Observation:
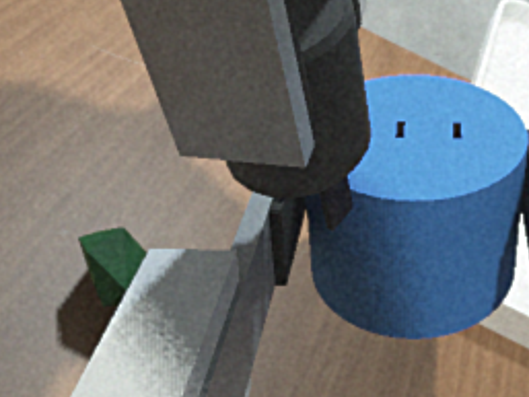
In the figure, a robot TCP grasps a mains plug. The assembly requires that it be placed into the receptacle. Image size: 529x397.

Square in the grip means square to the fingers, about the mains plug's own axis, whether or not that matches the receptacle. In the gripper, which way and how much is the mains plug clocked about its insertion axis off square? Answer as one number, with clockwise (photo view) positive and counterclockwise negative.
23°
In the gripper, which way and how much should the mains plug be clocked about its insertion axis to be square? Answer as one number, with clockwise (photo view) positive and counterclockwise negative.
-23°
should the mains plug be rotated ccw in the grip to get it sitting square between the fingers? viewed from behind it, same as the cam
yes
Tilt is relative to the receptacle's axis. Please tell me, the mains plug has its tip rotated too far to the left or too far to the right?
Too far to the right.
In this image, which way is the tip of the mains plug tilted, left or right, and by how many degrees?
Right, 5 degrees
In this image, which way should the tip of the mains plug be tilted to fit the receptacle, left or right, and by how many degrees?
Left, 5 degrees
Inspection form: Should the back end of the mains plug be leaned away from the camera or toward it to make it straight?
The back end should be leaned 12° away from the camera.
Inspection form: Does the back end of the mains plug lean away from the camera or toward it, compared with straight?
The back end leans 12° toward the camera.
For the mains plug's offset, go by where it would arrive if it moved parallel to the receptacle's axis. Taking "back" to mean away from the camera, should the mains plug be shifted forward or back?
back
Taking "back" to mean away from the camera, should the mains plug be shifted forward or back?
back
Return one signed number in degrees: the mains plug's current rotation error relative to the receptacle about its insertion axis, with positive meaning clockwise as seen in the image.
32
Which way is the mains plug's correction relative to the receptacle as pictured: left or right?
Right
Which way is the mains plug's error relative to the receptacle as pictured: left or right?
Left
